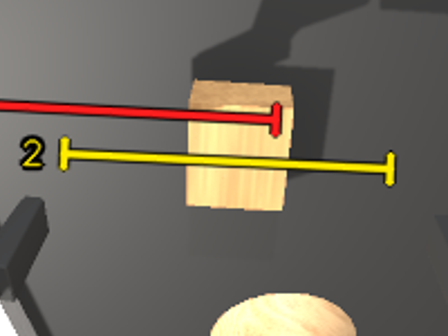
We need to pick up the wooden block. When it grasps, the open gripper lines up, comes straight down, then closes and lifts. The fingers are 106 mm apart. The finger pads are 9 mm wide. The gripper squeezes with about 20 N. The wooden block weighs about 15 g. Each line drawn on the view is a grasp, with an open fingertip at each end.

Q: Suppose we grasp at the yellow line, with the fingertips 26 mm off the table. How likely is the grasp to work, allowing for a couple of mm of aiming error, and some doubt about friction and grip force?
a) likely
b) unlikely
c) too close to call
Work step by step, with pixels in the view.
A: Open fingertips: (64, 153) and (390, 169)
Way in: clear.
Between the pads: nothing. They close 7 mm short of it.
Answer: b
